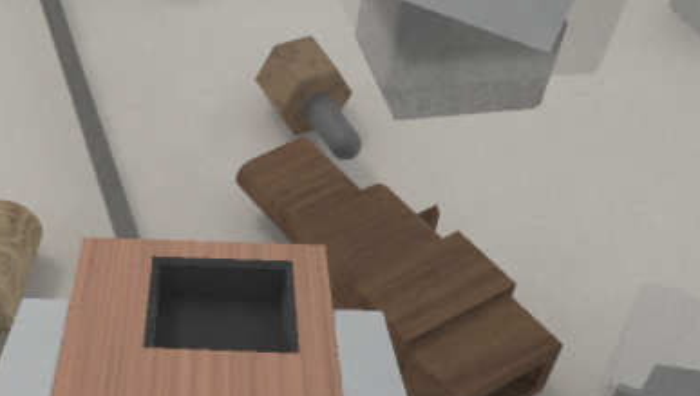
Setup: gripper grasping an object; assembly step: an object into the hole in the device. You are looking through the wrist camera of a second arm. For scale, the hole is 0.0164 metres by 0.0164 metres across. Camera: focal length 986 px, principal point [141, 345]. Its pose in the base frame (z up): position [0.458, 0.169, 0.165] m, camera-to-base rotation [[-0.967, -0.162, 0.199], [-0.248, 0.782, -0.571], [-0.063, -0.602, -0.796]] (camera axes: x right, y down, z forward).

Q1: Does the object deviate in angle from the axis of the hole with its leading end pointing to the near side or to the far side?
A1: far side
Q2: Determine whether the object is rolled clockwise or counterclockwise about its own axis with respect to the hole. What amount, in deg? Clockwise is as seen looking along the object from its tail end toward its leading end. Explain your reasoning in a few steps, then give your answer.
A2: Across its leading end, its midline runs from [375, 80] to [508, 69]
Matched to the hole, that would run from [373, 73] to [511, 75]
So it's rolled about 10° counterclockwise
Answer: 10 degrees counterclockwise
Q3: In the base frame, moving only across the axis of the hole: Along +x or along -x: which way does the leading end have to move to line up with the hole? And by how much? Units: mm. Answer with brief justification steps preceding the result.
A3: Move right ≈ -20.5 mm, along [-1.00, -0.05, -0.01]
Move to the far side ≈ -2.8 mm, along [0.05, -0.98, -0.21]
x: -20.5 × -1.0 + -2.8 × 0.05 = 20.4 mm
Answer: 20.4 mm +x
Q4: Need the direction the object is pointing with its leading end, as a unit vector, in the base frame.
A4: [0.02, 0.08, -1.00]
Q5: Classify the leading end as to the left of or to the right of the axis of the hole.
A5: right
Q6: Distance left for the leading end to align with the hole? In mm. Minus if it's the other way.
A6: 20.5
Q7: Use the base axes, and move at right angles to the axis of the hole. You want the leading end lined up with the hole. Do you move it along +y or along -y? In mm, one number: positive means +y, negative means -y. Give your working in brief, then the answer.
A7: Move right ≈ -20.5 mm, along [-1.00, -0.05, -0.01]
Move to the far side ≈ -2.8 mm, along [0.05, -0.98, -0.21]
y: -20.5 × -0.05 + -2.8 × -0.98 = 3.8 mm
Answer: 3.8
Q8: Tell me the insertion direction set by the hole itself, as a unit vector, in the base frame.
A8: [0.00, 0.21, -0.98]
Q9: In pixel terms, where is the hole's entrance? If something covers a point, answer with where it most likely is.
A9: [221, 302]
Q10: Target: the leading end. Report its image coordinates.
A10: [442, 74]
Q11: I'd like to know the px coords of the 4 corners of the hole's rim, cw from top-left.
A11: [158, 259], [286, 264], [292, 349], [150, 343]
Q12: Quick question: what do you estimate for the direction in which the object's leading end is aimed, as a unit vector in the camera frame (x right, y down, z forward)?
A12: [0.02, 0.66, 0.75]
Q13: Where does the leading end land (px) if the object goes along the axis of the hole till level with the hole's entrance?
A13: [394, 308]
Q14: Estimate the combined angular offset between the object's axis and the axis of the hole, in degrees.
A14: 8
